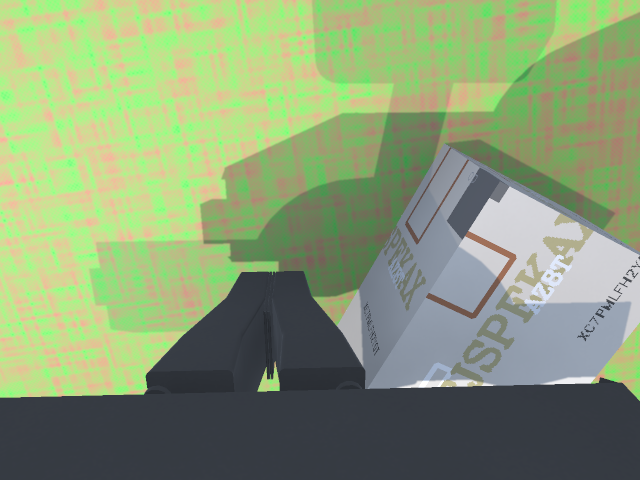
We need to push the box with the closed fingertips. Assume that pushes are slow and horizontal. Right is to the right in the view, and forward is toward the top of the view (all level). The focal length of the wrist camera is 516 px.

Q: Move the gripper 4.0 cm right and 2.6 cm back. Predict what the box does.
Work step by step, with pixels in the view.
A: The push goes from (273, 302) to (406, 375).
In the view, it goes mostly right.
The center of mass is at (470, 313). Projected to the push's height, it's at (461, 299).
The push's line passes below the center of mass.
Pushing right, below the center of mass, turns it counterclockwise.
Answer: It slides, and turns counterclockwise by about 40° (seen from above).

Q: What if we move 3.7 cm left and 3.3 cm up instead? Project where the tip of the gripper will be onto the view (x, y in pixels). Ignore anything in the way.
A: (104, 371)

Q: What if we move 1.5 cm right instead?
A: (324, 301)

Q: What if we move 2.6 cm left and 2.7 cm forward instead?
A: (173, 214)
